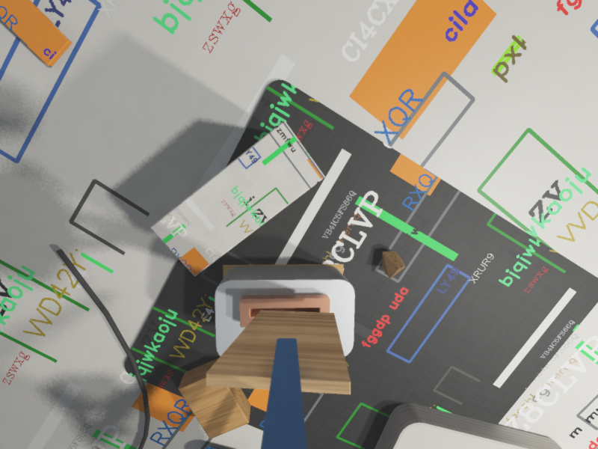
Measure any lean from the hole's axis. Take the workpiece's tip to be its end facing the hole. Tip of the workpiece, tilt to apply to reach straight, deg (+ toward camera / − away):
10.0°
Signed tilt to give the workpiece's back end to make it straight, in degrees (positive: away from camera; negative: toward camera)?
+10.0°
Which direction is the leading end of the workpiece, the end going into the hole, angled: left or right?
right
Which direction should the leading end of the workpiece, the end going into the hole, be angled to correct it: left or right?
left
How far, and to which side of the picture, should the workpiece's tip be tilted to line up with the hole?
6.8° to the left
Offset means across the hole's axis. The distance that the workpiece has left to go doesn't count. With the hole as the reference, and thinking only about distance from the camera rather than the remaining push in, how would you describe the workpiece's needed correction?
Further from the camera
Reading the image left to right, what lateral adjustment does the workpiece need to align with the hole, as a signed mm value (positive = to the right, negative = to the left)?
-7.6 mm
